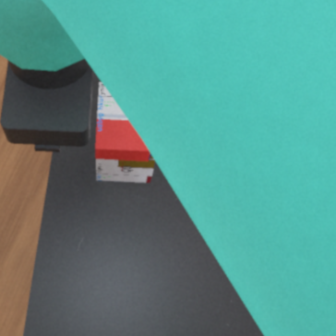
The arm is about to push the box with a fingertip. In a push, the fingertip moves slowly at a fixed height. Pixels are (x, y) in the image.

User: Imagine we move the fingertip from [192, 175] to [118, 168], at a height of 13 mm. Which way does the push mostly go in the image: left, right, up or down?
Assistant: left

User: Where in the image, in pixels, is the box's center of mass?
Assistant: [125, 134]

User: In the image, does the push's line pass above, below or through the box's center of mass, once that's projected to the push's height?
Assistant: Below it

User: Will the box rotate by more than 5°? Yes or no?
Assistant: Yes
